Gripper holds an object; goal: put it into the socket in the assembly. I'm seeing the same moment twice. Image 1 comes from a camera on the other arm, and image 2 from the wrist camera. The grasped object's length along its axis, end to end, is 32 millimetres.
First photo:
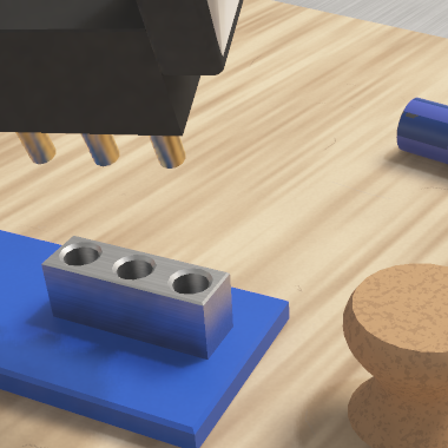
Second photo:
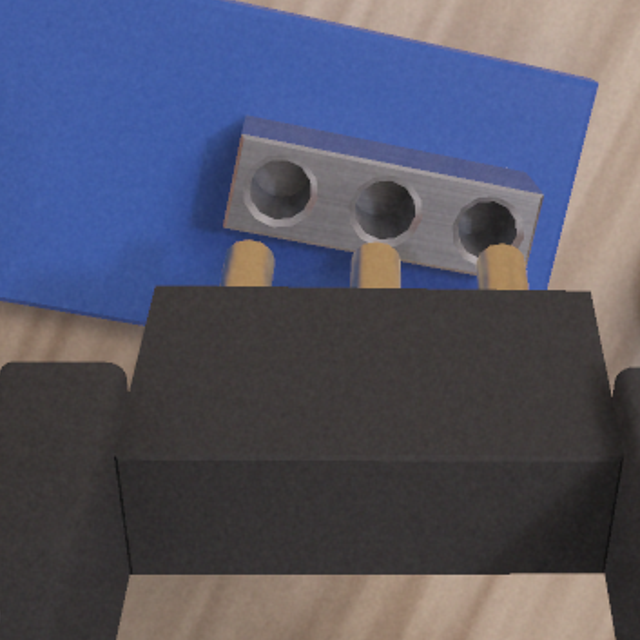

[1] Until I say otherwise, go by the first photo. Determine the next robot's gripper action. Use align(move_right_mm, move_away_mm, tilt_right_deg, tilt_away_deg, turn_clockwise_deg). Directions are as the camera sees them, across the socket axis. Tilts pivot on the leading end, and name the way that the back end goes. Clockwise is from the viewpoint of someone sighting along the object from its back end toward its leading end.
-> align(1.9, -1.4, 12, 18, 12)

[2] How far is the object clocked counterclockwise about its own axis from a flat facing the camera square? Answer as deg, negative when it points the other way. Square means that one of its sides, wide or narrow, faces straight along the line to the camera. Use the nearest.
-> -34.0

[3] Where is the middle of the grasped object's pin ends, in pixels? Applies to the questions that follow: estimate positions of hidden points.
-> (106, 155)

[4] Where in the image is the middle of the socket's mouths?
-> (134, 267)

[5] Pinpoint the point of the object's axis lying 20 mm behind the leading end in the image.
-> (65, 65)

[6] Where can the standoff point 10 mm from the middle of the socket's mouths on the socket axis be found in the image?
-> (127, 221)

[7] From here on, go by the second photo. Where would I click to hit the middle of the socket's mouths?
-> (385, 211)

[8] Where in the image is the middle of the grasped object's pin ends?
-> (375, 261)

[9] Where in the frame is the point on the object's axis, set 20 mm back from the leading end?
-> (373, 407)

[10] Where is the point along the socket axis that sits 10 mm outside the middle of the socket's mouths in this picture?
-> (391, 234)

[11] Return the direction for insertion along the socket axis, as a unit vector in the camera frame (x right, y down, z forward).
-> [-0.12, -0.22, 0.97]

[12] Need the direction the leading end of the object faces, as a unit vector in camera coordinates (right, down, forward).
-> [-0.05, -0.56, 0.83]

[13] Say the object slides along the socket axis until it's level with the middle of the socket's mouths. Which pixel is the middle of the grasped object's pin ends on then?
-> (365, 207)

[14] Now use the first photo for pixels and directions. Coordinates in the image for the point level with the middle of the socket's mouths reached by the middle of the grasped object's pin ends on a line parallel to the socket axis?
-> (123, 264)
